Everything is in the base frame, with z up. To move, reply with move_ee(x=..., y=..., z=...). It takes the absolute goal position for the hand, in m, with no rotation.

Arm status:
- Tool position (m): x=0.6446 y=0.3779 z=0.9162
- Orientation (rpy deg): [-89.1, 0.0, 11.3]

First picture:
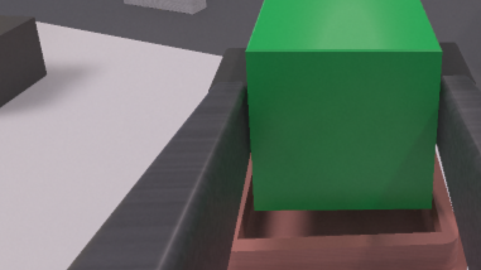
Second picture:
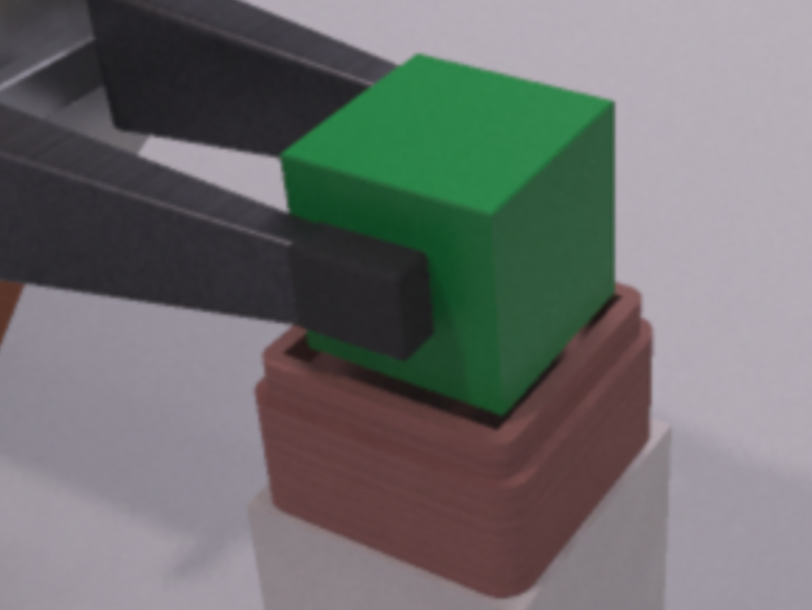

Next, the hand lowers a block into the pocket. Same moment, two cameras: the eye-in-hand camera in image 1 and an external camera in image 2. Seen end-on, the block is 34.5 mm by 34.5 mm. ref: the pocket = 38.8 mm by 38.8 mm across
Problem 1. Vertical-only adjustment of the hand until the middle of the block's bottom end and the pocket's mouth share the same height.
move_ee(x=0.6446, y=0.3779, z=0.9142)
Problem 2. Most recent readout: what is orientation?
[-89.1, 0.0, 11.3]
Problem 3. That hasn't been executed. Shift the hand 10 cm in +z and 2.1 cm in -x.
move_ee(x=0.6236, y=0.3779, z=1.0162)
